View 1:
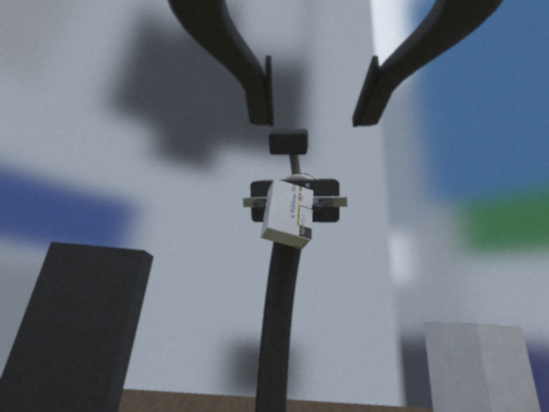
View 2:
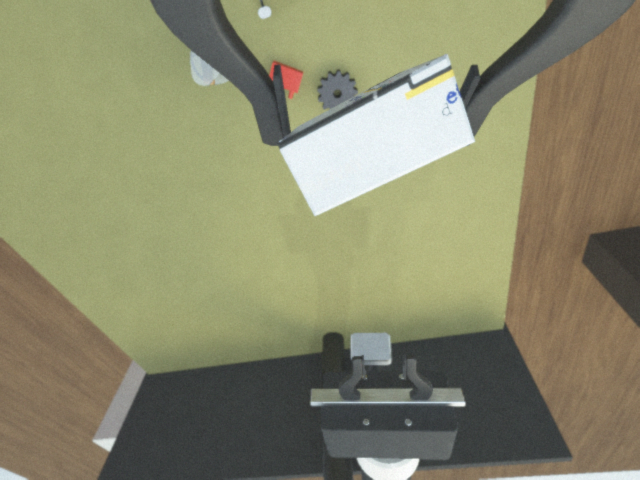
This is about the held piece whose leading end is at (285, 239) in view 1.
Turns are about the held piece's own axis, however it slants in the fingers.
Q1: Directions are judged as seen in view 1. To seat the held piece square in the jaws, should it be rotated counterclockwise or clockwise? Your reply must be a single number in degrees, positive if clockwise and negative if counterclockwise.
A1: -27
